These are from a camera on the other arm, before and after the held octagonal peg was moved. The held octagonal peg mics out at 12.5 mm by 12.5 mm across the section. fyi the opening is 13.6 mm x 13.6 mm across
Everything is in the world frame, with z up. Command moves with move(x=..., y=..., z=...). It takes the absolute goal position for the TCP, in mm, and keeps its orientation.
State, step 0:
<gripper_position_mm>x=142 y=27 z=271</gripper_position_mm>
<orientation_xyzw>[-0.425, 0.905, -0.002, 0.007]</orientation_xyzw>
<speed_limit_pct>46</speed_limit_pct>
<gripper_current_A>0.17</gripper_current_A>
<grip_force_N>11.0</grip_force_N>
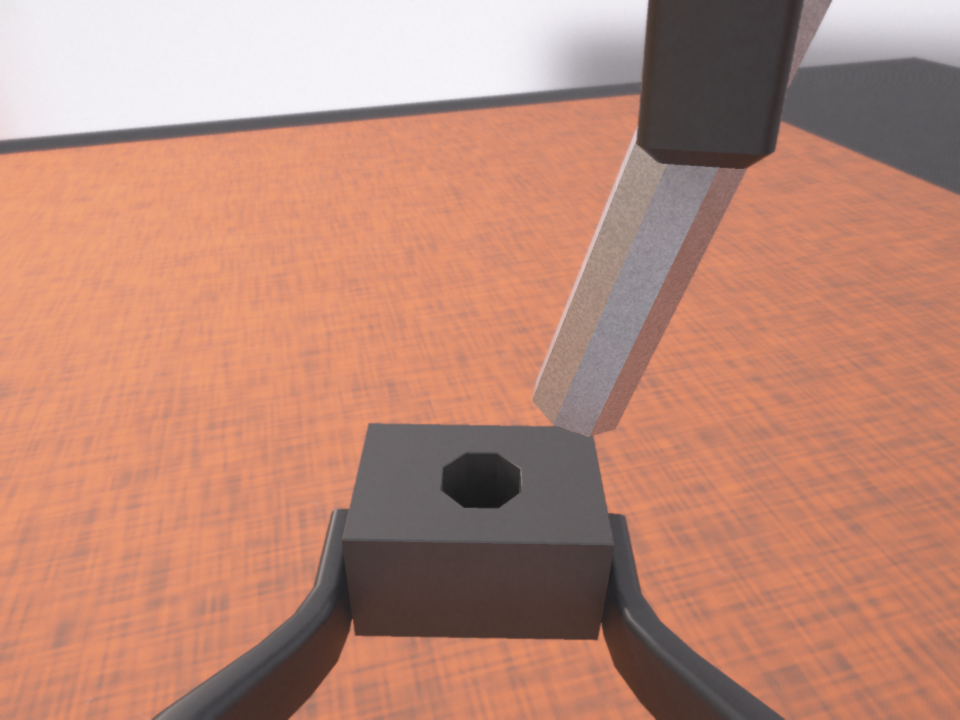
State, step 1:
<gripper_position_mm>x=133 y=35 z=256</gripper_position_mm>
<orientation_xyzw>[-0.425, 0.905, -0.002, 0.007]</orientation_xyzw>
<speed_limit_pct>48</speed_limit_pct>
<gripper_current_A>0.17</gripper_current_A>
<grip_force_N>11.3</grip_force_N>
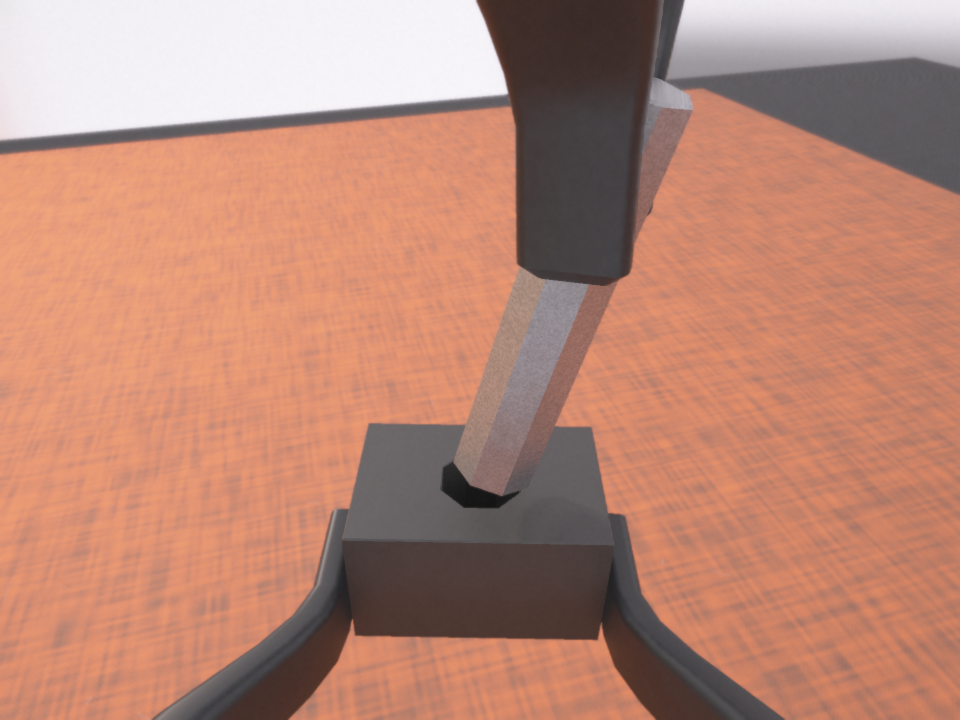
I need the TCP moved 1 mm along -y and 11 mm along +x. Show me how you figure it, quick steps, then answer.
Now at x=133 y=35 z=256
Move by x=11 y=-1 z=0
x: 133 + 11 = 144
y: 35 - 1 = 34
z: 256 + 0 = 256
Final answer: move(x=144, y=34, z=256)
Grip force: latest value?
11.3 N
